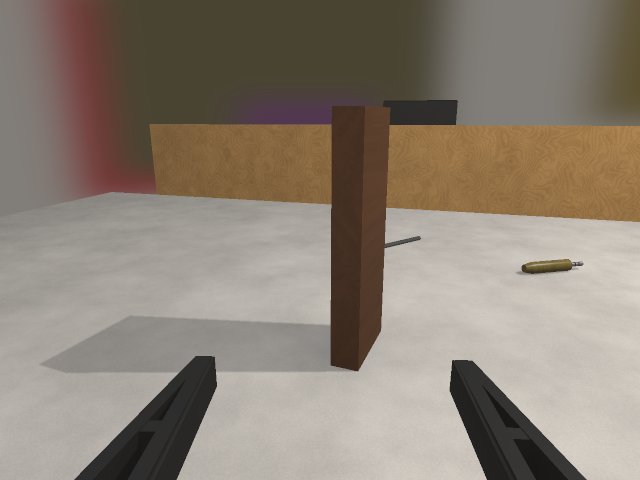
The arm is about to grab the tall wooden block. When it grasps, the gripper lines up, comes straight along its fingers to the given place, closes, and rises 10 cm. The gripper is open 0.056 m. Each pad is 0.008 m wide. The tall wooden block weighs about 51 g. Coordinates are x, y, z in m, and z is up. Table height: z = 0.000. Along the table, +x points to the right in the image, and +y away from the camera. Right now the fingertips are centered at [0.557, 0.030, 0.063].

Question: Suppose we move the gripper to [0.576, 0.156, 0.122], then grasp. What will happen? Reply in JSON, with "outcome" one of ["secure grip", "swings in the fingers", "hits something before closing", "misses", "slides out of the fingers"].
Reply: {"outcome": "secure grip"}

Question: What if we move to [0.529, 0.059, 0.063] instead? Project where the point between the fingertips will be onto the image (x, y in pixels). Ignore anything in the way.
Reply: [239, 317]

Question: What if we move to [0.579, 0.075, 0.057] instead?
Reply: [393, 312]

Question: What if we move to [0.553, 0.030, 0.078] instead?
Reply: [315, 316]

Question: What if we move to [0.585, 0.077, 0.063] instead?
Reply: [411, 294]

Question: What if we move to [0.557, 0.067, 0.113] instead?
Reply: [329, 148]

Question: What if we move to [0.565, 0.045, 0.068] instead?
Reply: [362, 325]

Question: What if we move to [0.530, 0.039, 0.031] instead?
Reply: [234, 453]
